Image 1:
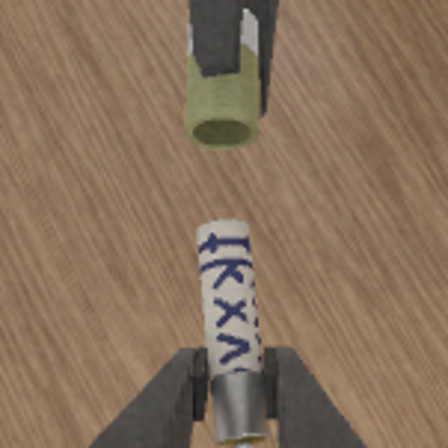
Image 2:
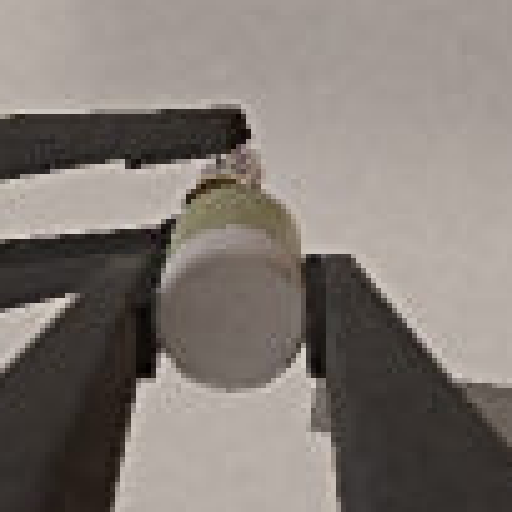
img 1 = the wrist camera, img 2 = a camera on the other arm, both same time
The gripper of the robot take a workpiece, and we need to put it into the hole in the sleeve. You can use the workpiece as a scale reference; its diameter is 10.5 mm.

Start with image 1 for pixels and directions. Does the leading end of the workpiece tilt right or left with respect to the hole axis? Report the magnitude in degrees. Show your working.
Leading end at (222, 227)
30 mm back along its center line: (236, 370)
If it were straight, that would be at (221, 371)
The difference has a component of 14.4 px right
At about 5.18 px/mm, that's 14.4 / 5.18 = 2.8 mm
Its back end leans asin(2.8 / 30) = 5° that way, so its leading end points left
So: Left, 5 deg
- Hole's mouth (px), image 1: (222, 133)
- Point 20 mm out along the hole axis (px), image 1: (221, 217)
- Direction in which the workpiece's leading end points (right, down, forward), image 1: [-0.10, -0.95, 0.28]
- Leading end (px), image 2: (220, 210)
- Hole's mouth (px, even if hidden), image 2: (235, 248)
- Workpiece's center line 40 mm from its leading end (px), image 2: (230, 175)
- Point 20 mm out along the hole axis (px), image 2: (238, 209)
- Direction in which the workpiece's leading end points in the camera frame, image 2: [-0.01, 0.12, -0.99]
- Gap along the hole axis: 23.4 mm
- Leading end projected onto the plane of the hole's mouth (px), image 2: (215, 255)
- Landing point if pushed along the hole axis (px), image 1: (223, 127)
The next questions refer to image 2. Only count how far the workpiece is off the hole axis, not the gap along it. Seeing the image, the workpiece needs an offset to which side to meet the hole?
The right
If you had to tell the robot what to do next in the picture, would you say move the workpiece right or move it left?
I'd say move it right.
